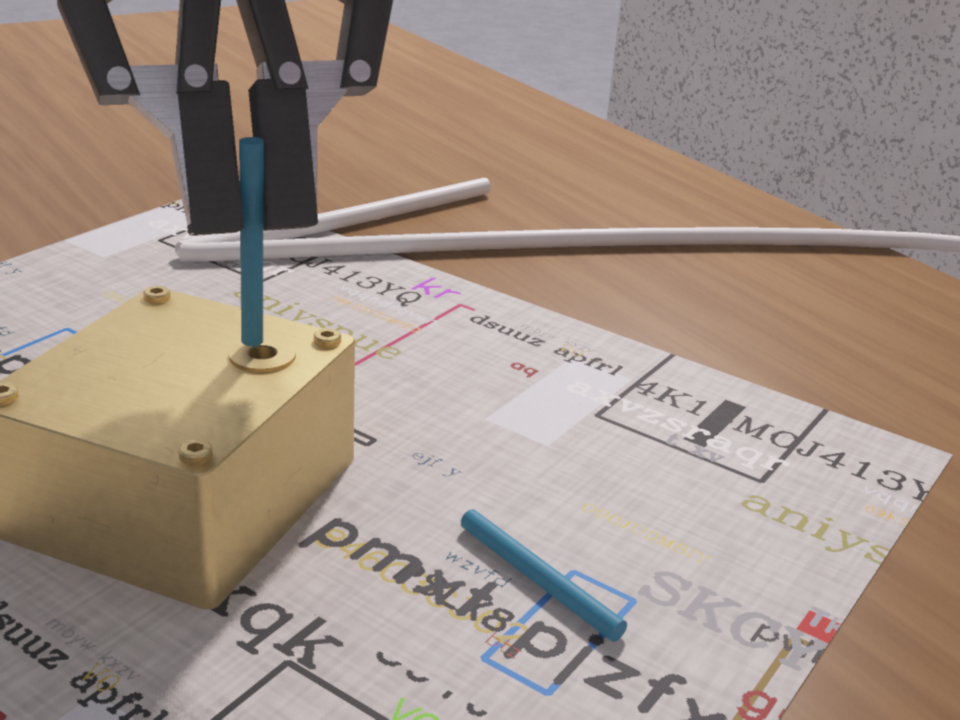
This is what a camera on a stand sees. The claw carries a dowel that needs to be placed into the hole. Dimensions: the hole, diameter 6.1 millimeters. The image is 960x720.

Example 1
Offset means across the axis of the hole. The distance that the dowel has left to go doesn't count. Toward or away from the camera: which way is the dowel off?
Away from the camera
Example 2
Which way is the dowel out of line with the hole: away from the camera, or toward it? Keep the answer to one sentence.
It is out of line away from the camera.
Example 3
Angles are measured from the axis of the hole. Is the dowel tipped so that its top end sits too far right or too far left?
right
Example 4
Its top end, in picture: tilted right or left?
right
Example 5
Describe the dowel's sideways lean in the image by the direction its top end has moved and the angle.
Right, 2°
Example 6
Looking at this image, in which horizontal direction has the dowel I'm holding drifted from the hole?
To the left.
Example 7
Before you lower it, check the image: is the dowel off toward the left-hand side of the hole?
Yes
